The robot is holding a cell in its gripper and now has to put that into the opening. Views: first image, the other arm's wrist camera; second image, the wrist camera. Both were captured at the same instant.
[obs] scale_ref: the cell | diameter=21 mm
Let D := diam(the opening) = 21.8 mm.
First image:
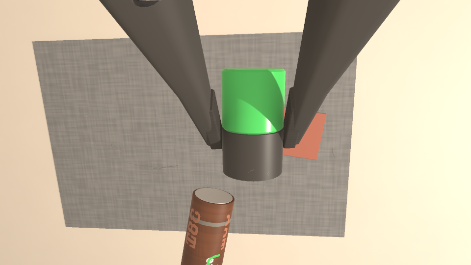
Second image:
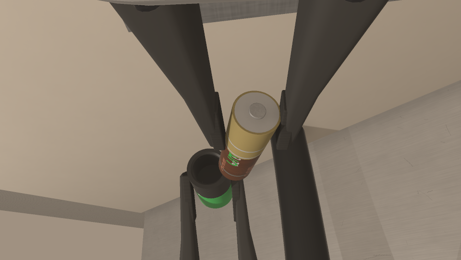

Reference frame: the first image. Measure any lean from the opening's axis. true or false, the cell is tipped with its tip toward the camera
false

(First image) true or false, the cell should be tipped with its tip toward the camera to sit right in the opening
true

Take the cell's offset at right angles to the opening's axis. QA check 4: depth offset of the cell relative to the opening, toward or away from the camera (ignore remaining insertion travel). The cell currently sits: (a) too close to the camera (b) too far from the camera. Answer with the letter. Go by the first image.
a

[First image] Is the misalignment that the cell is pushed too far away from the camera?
No

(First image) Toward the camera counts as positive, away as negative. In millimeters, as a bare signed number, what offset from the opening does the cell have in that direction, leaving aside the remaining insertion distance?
2.5

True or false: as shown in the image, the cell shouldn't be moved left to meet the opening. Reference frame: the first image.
True

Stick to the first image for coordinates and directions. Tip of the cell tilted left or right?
Right
